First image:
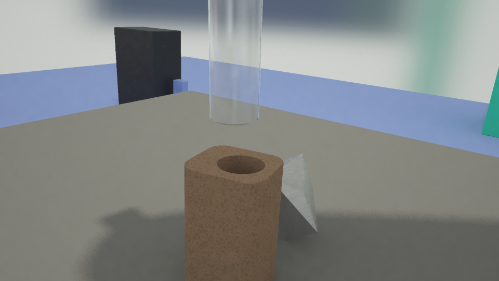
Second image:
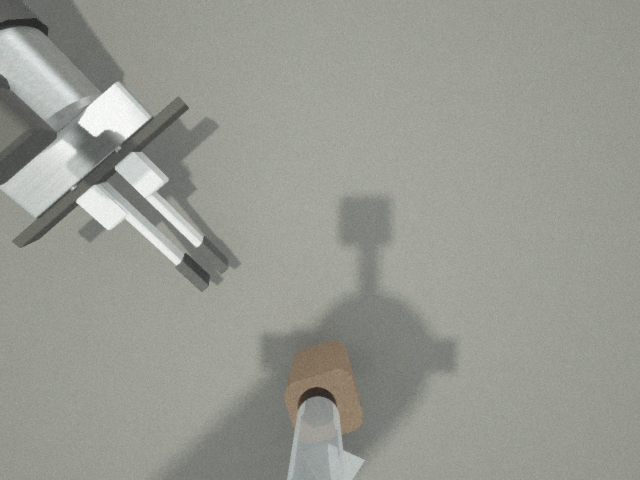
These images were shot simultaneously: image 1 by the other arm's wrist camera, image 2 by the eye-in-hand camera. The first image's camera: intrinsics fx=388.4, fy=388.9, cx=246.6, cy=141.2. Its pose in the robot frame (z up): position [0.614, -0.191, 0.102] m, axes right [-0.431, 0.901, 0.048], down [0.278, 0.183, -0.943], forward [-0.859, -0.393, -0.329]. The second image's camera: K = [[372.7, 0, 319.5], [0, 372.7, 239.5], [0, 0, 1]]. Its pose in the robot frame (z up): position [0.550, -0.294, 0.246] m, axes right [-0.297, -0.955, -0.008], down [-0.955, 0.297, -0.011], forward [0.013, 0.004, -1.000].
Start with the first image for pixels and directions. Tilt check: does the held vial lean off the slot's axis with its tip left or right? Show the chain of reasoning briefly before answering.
Tip at (234, 118)
30 mm back along its center line: (235, 49)
If it were straight, that would be at (237, 48)
The difference has a component of 2.0 px left
At about 2.42 px/mm, that's 2.0 / 2.42 = 0.8 mm
Its back end leans asin(0.8 / 30) = 2° that way, so its tip points right
Final answer: right

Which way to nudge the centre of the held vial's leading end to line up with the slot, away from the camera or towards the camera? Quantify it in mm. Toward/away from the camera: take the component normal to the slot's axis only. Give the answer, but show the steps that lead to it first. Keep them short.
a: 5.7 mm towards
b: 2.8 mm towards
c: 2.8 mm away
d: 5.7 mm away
The first image: tip at (234, 118), slot at (240, 164)
The second image: tip at (318, 417), slot at (317, 406)
Let g be the gap along the axis, d the offset away from the first image's camera, and s the offset to the right in the first image
s ≈ -3.8 mm
In the first image it looks 19.8 mm out along the axis: 0.92 g + 0.38 d = 19.8
In the second image it looks 0.7 mm across the axis (right is positive): 0.71 d - 0.7 s = 0.7
Solving: g = 22.7 mm, d = -2.8 mm
Final answer: c

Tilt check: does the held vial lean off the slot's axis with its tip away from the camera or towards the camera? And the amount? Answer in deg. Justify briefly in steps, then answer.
If it were straight, the held vial would be seen about 74° from end-on
It's seen about 73° from end-on
Its back end leans 74 - 73 = 1° towards the camera, so its tip points away from the camera
Final answer: 1° away
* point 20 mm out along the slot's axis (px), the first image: (242, 122)
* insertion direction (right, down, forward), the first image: [-0.05, 0.94, 0.33]
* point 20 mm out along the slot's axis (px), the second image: (316, 423)
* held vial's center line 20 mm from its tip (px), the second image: (317, 435)
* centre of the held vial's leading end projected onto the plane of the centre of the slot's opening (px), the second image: (318, 398)
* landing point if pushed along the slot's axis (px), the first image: (232, 166)
